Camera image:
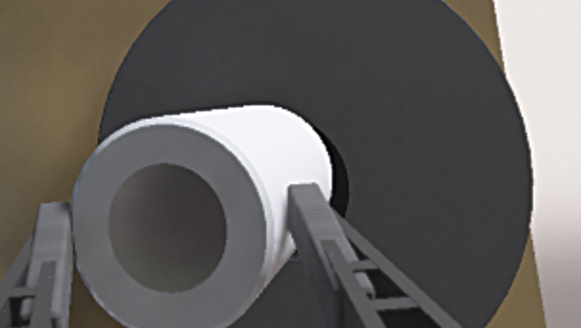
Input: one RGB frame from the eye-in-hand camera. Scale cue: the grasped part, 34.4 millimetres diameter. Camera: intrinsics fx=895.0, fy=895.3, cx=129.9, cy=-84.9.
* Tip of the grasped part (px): [262, 174]
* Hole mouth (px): [279, 187]
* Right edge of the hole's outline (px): [349, 187]
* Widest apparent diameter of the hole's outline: 147 px
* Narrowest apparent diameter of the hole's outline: 139 px
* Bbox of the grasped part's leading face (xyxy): [196, 105, 332, 245]
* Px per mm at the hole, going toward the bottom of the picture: 3.9
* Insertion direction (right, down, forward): [0.01, 0.21, 0.98]
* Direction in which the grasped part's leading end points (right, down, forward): [0.31, 0.18, 0.93]
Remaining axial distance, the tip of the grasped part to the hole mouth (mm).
Can't tell exactly when looking along the axis: probably 0 to 23 mm. A look from the side would settle it.
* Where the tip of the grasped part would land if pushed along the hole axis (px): [254, 170]
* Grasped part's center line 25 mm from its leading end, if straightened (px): [278, 182]
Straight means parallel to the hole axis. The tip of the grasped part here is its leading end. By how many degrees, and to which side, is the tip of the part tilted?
17.8° to the right
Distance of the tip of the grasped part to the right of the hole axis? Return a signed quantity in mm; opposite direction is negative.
-7
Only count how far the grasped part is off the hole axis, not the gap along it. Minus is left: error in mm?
-7 mm
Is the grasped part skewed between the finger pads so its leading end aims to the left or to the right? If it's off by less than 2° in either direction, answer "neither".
Right
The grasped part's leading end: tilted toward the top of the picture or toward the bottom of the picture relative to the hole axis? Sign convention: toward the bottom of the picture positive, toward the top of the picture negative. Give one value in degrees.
-1.5
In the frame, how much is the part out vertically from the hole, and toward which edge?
4 mm, toward the top edge
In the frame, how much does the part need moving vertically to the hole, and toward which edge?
4 mm, toward the bottom edge
